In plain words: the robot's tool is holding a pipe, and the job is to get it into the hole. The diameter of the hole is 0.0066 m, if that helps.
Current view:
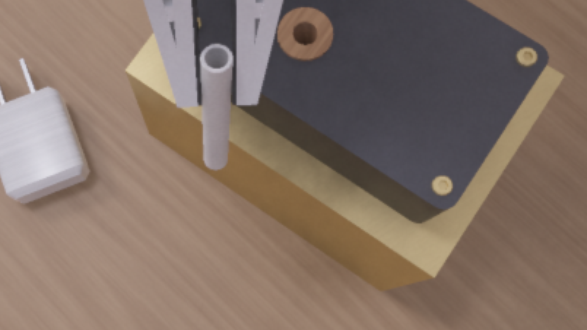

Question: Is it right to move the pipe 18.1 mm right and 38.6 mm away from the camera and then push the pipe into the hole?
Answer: Not yet. Tilt the pipe's top 7° towards the camera, pivoting on its tip. Then make that move, and slide it straight in.
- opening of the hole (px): [305, 33]
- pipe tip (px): [215, 158]
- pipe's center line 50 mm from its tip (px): [216, 68]
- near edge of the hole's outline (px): [303, 44]
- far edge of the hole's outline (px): [307, 21]
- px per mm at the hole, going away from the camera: 3.5
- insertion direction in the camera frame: [0.04, 0.20, 0.98]
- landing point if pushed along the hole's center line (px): [215, 160]
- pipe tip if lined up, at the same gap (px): [306, 28]
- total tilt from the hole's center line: 7°
